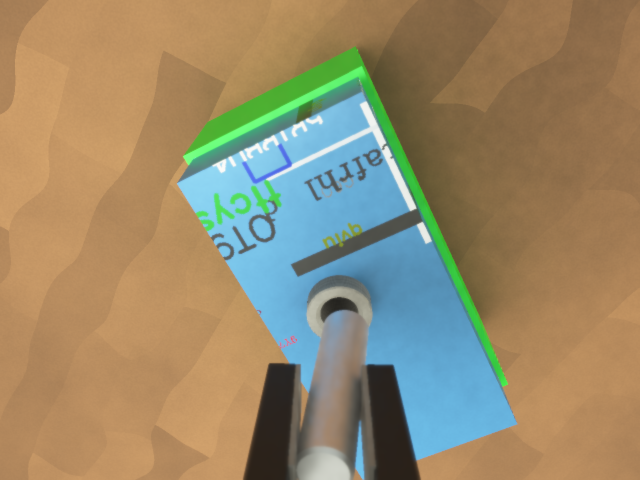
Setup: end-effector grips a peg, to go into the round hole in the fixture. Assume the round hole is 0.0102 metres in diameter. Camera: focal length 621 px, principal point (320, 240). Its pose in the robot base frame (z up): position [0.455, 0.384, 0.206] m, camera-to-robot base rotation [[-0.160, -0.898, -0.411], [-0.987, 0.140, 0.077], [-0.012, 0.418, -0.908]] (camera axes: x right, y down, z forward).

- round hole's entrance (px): (339, 316)
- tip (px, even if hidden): (346, 327)
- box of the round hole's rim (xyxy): [320, 299, 358, 332]
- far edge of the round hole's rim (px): (340, 332)
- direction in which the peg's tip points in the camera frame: [0.13, -0.43, 0.89]
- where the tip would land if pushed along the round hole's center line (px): (343, 274)
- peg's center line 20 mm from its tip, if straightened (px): (348, 385)

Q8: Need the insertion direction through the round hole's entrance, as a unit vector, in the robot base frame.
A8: [0.00, 0.00, -1.00]

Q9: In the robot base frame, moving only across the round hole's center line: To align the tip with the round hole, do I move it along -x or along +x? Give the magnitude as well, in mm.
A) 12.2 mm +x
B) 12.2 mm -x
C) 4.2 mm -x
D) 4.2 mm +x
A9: B

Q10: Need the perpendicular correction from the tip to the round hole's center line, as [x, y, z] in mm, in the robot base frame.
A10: [-12.2, 2.9, 0.0]

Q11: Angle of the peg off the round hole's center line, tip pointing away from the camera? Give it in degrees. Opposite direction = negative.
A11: -0.6

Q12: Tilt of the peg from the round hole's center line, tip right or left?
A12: right

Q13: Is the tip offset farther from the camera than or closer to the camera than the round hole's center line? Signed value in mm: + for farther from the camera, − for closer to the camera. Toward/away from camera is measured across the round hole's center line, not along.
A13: -12.5

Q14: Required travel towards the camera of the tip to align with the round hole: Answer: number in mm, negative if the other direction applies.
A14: -12.5
